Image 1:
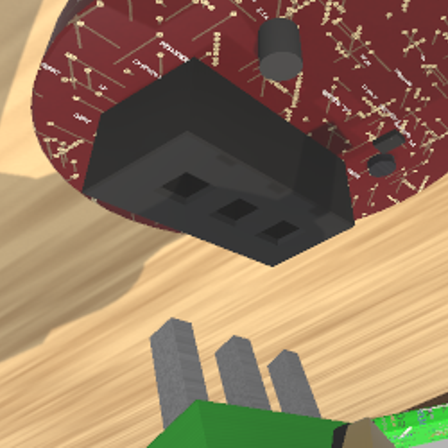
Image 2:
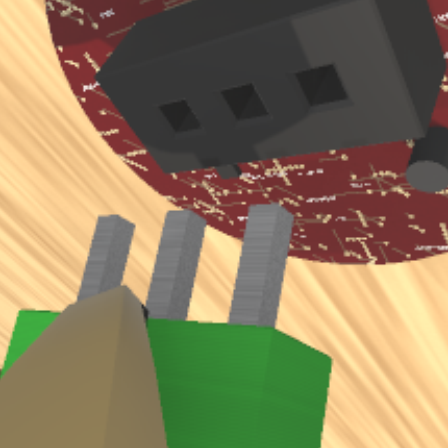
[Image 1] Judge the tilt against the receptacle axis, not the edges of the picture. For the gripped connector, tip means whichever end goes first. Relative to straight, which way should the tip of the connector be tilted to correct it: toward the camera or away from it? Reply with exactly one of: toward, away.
toward

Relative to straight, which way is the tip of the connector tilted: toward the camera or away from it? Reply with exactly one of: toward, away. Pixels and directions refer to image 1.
away

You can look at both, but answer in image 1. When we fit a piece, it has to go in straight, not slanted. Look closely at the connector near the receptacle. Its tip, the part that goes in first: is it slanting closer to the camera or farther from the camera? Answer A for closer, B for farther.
B

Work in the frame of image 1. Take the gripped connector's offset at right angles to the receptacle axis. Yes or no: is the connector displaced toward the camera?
Yes

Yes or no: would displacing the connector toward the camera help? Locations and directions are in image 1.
No

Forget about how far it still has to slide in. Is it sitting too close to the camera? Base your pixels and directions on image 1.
Yes

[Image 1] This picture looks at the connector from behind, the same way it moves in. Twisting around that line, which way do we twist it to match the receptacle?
Counterclockwise.

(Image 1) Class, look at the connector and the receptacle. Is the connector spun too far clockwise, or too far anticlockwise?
clockwise

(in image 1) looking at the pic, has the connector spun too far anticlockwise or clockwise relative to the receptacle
clockwise

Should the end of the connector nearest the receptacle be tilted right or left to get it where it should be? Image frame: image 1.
right

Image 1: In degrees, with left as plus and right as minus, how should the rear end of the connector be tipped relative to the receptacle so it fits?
+15°
